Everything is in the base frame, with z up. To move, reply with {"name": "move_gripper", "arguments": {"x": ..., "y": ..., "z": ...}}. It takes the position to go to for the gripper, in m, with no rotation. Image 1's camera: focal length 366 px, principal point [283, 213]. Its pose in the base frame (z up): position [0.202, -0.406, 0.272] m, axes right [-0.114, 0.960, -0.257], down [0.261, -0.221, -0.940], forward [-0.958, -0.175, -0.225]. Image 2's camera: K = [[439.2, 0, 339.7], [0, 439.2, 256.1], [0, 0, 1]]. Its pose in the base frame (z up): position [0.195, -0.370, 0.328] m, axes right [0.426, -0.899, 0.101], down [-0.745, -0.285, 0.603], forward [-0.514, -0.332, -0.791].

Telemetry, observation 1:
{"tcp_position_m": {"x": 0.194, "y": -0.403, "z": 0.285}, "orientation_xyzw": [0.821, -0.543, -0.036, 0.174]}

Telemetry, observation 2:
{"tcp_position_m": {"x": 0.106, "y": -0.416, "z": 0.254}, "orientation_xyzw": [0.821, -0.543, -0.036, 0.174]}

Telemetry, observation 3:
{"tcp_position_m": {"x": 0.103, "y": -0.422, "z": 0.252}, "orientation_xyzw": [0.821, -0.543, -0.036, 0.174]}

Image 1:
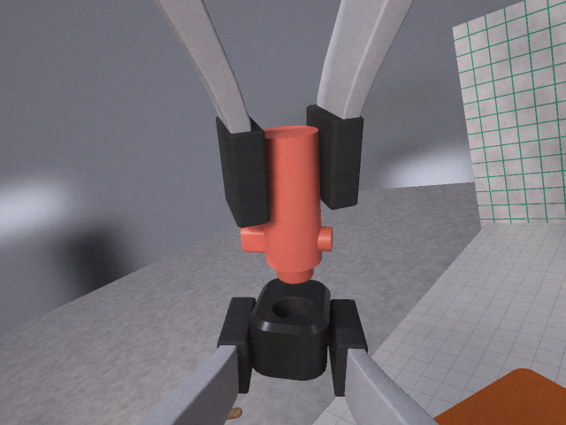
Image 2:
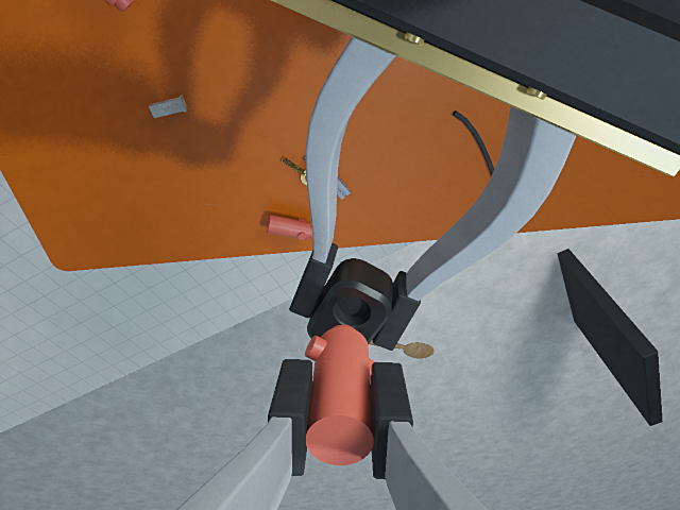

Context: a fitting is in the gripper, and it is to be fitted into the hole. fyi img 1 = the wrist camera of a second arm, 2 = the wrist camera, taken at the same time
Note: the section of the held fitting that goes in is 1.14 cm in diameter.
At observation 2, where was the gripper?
{"x": 0.106, "y": -0.416, "z": 0.254}

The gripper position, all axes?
{"x": 0.103, "y": -0.422, "z": 0.252}

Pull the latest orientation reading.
[0.821, -0.543, -0.036, 0.174]
